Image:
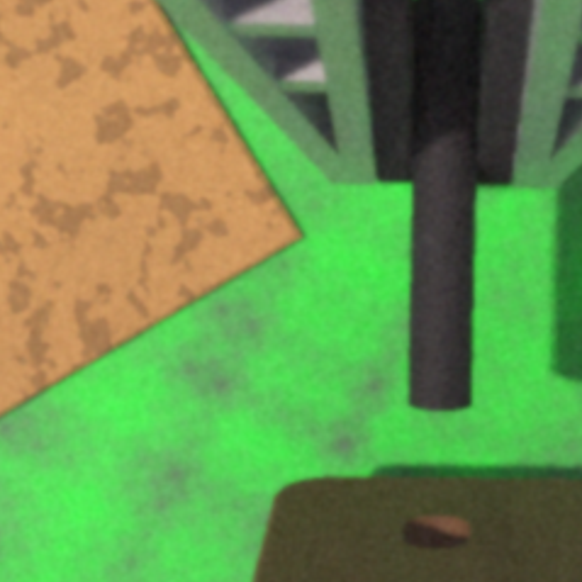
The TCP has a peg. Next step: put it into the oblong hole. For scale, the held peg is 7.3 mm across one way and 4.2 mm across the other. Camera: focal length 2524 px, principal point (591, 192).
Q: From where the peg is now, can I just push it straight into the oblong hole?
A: Yes. It's lined up and straight, so guide it straight in.
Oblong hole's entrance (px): (436, 531)
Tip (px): (439, 398)
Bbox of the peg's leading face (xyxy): [407, 386, 472, 411]
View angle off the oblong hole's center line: 74°
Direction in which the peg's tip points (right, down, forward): [-0.03, 0.99, 0.15]
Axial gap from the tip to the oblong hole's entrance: 9 mm
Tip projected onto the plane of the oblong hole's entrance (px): (437, 531)
